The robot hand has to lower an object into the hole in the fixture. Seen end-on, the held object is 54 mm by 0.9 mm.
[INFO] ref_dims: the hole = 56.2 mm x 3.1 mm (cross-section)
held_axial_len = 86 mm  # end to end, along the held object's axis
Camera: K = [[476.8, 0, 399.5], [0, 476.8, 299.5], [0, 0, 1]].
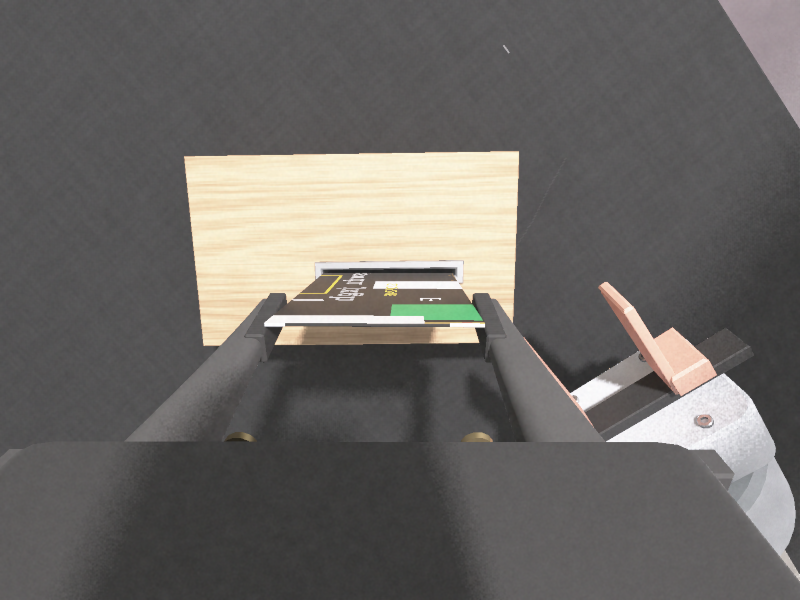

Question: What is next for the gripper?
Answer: It's lined up and straight, so guide it straight in.
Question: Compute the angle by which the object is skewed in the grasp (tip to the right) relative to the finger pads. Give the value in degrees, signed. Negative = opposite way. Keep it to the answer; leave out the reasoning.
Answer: 1
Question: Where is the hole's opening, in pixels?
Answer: (389, 273)
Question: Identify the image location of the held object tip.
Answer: (387, 273)
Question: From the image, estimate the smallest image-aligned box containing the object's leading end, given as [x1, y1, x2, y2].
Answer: [327, 272, 448, 275]
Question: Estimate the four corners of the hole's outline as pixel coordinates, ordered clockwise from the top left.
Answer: (322, 270), (455, 268), (455, 275), (322, 277)
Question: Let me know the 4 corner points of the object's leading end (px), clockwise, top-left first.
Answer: (327, 272), (448, 273), (448, 275), (327, 274)
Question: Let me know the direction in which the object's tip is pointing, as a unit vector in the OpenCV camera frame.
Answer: [0.01, -0.20, 0.98]
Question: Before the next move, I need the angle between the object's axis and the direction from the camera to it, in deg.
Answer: 9°
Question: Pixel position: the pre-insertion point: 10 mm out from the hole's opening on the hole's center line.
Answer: (388, 276)
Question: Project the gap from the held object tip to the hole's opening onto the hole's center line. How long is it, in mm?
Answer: Can't tell exactly from nearly end-on: probably 0 to 12 mm. A side view would settle it.
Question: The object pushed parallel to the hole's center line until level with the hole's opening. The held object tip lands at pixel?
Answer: (387, 273)
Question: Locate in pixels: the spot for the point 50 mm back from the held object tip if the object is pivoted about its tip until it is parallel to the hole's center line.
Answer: (382, 297)
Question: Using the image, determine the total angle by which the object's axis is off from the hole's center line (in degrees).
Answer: 0°
